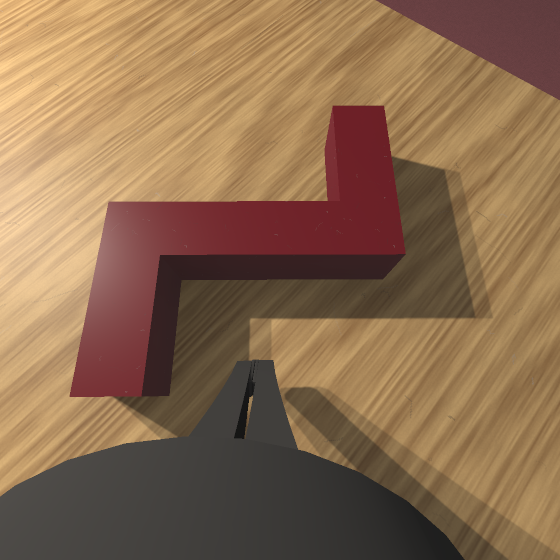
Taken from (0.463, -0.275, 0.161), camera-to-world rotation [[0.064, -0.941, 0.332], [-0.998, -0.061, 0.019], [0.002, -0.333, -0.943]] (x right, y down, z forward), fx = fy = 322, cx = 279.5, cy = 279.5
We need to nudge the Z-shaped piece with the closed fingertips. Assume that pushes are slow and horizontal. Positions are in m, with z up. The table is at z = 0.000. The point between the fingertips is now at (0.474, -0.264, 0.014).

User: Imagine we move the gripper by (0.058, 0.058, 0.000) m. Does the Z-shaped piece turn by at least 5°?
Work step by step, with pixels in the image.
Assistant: The push goes from (255, 365) to (151, 239).
In the image, it goes mostly up.
The center of mass is at (255, 243).
The push's line passes left of the center of mass.
Pushing up, left of the center of mass, turns it clockwise.
Answer: Yes.

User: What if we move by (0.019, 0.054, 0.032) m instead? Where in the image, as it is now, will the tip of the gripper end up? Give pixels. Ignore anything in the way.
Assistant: (110, 296)
